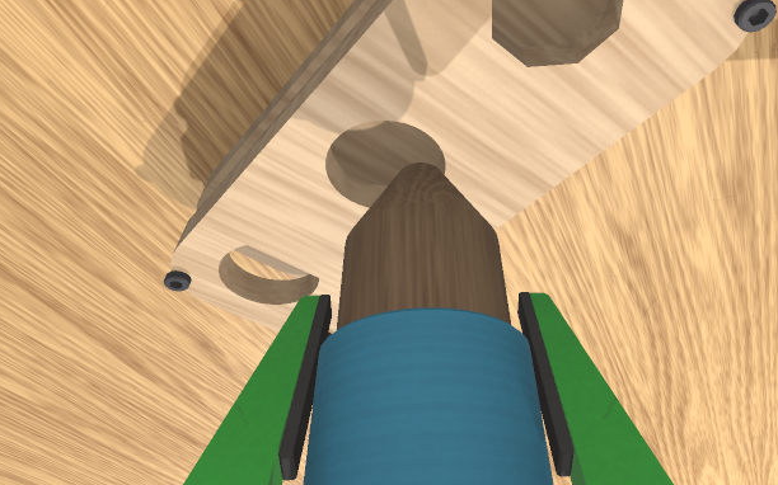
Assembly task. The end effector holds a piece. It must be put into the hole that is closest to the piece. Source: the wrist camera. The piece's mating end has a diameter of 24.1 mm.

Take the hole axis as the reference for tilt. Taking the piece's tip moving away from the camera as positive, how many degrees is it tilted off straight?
-7°

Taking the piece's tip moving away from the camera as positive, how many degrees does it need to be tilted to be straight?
7°

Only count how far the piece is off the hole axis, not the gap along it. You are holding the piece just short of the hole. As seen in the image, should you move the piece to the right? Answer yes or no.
No

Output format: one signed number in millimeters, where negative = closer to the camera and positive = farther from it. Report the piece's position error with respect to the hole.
-10
